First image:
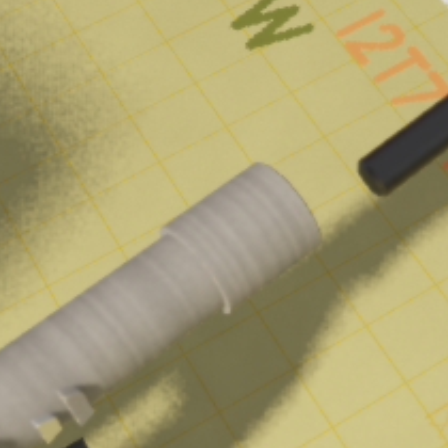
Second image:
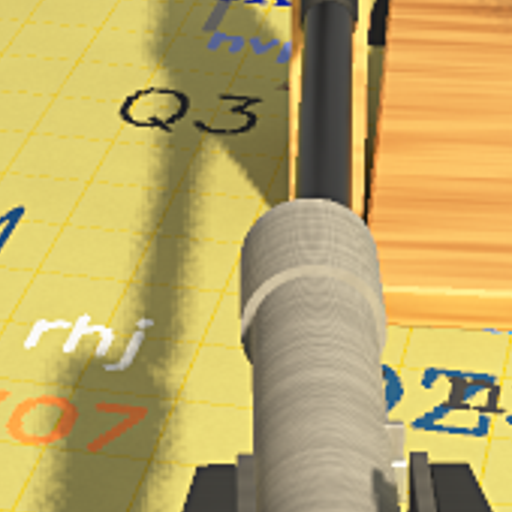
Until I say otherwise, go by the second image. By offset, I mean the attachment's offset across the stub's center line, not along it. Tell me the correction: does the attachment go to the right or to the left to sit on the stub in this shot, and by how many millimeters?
To the right, 1.2 millimeters
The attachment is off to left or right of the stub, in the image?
Left
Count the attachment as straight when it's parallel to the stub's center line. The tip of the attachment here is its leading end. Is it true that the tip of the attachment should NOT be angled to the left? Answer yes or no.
yes
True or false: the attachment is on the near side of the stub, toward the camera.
True
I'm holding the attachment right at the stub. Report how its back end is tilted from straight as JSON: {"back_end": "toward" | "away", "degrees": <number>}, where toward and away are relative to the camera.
{"back_end": "toward", "degrees": 5}
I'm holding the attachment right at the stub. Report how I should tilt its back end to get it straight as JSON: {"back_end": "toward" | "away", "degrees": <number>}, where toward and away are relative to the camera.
{"back_end": "away", "degrees": 5}
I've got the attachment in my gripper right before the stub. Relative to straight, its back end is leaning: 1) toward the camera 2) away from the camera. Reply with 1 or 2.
1
